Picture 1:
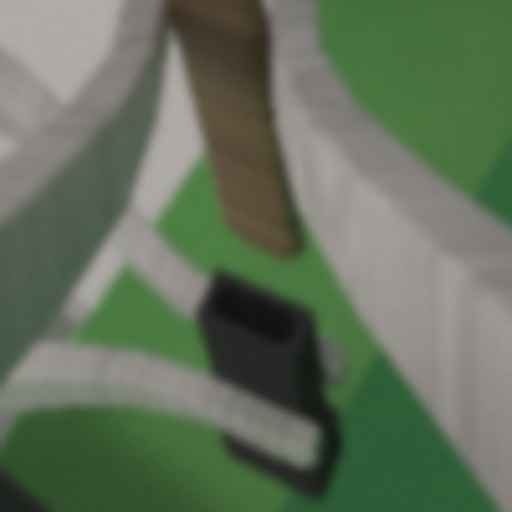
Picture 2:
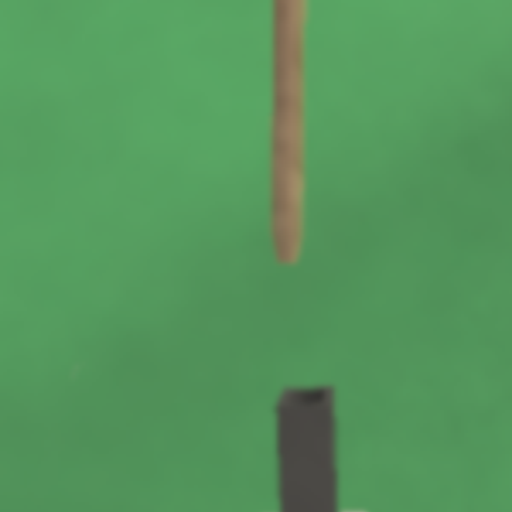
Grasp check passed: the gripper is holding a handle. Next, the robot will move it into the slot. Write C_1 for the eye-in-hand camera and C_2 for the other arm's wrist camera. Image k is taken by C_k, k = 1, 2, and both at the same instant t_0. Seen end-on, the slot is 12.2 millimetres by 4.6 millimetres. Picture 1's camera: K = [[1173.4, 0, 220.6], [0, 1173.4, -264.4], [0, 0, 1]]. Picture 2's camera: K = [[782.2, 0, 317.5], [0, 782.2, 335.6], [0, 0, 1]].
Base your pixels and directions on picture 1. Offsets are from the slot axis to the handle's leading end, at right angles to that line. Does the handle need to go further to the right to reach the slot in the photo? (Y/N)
N
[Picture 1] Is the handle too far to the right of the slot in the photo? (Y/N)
Y
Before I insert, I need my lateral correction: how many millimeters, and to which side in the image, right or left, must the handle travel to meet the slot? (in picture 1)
3.5 mm, left
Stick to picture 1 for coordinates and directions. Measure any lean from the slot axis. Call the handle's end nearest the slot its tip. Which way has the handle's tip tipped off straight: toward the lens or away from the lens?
Away from the lens, by 3°.
